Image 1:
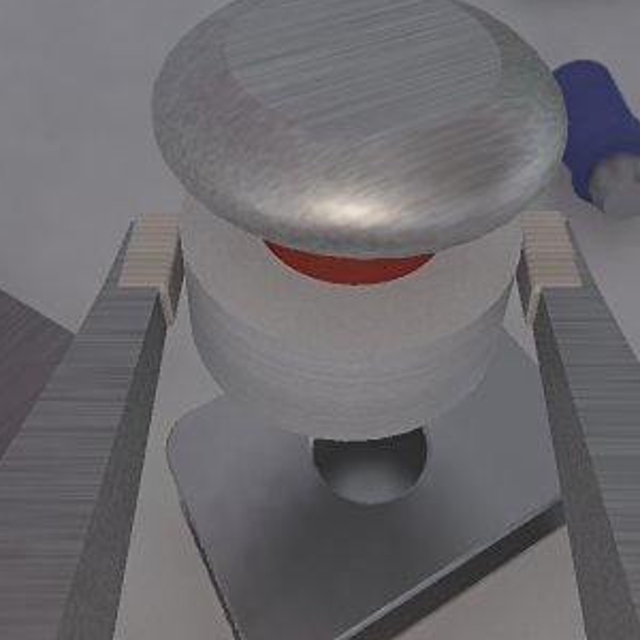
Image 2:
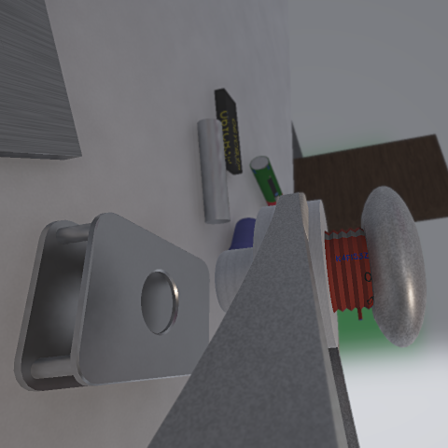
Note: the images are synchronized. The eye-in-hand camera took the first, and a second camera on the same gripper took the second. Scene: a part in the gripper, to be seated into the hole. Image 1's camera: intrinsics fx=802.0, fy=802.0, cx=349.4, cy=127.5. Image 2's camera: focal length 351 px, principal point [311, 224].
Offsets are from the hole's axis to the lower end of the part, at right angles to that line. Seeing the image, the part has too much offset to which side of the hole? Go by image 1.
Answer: The left
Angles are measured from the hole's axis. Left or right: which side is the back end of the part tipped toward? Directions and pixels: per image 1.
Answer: Right
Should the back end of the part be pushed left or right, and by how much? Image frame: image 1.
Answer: Left, 3°
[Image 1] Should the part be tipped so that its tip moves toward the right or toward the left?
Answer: Its tip should move toward the right.
